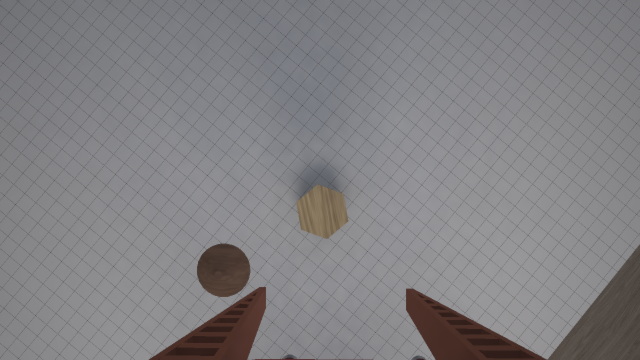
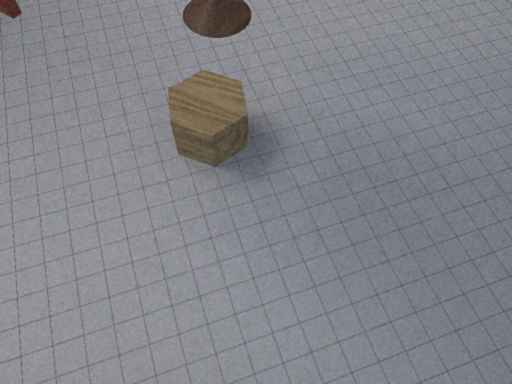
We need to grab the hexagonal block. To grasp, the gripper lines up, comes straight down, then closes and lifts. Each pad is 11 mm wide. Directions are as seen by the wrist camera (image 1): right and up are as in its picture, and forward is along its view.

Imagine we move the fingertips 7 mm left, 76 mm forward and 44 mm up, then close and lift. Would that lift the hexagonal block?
Yes.

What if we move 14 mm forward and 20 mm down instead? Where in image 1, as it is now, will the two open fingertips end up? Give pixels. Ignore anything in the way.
(270, 321) and (398, 322)

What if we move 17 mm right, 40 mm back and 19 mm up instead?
(291, 293) and (483, 295)

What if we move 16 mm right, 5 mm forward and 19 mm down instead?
(296, 328) and (431, 329)
